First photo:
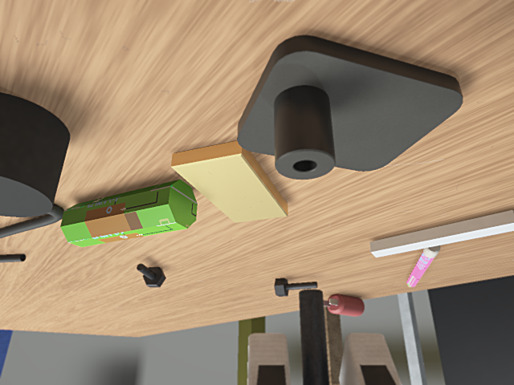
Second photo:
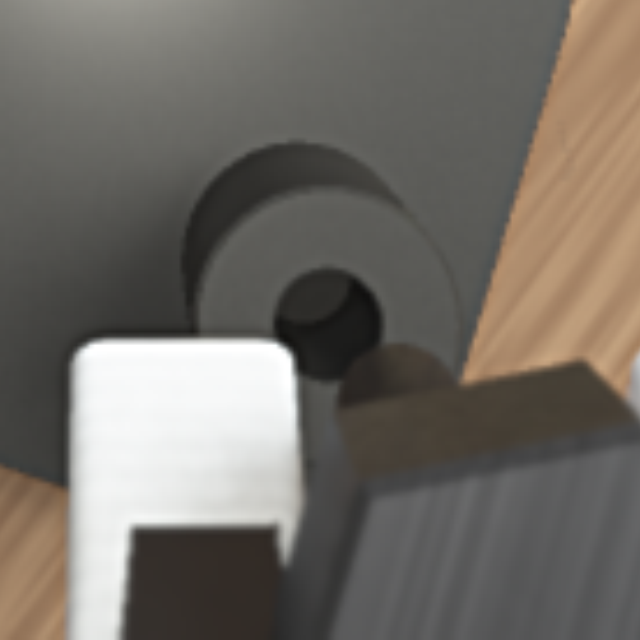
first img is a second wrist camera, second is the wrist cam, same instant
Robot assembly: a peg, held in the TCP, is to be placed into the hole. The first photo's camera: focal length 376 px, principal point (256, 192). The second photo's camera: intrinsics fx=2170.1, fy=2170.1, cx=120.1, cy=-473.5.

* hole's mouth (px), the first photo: (305, 166)
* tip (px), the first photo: (310, 291)
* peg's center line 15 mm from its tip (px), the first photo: (314, 353)
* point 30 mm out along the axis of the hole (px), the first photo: (311, 266)
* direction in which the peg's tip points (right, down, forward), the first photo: [0.00, -0.90, 0.43]
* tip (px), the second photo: (398, 408)
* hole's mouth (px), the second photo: (328, 326)
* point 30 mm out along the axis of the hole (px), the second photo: (384, 447)
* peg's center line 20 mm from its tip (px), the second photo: (460, 527)
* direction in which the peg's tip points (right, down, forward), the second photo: [0.00, 0.16, 0.99]
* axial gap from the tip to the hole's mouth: 36 mm
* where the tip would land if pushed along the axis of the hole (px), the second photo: (327, 274)
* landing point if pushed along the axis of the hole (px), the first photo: (303, 171)
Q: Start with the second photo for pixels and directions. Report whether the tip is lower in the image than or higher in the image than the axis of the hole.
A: higher
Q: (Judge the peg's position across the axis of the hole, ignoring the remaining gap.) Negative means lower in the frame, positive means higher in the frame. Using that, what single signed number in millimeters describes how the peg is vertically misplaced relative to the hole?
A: +3 mm
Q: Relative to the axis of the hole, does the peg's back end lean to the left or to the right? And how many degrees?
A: 0 degrees
